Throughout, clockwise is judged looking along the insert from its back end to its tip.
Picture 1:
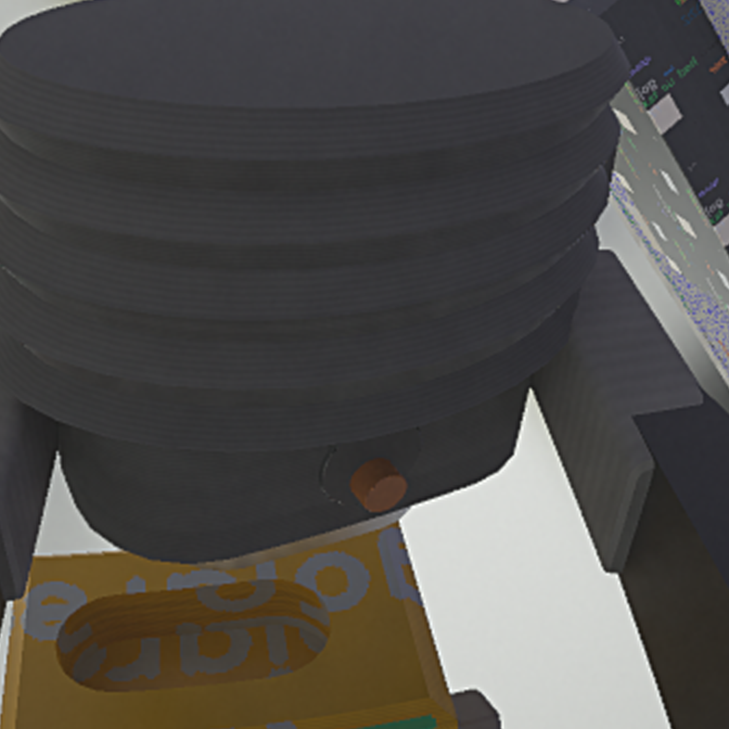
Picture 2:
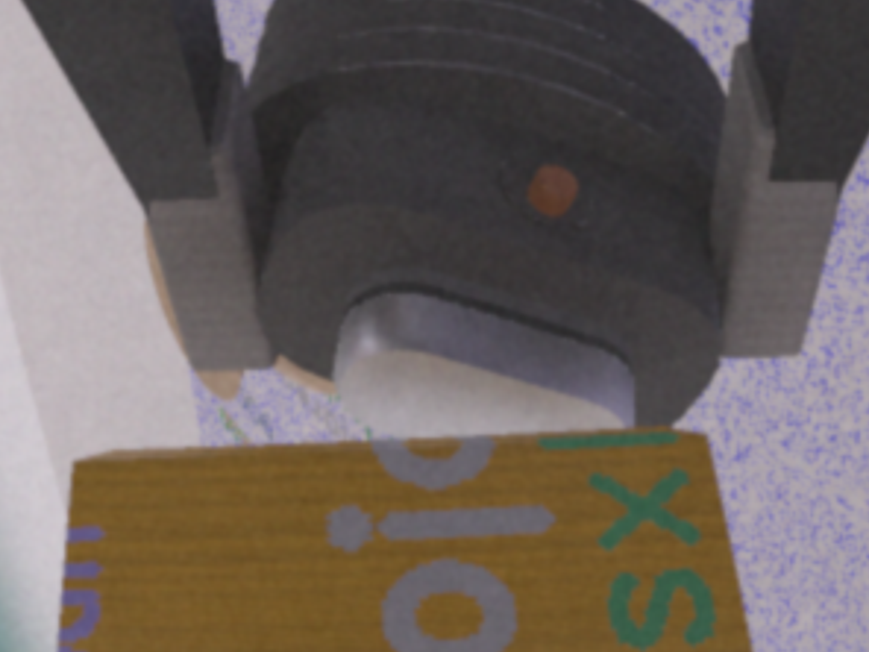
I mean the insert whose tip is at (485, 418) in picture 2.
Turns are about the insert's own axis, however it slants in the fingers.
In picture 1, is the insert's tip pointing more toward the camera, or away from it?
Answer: Away
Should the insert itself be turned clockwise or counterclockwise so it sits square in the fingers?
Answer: Clockwise
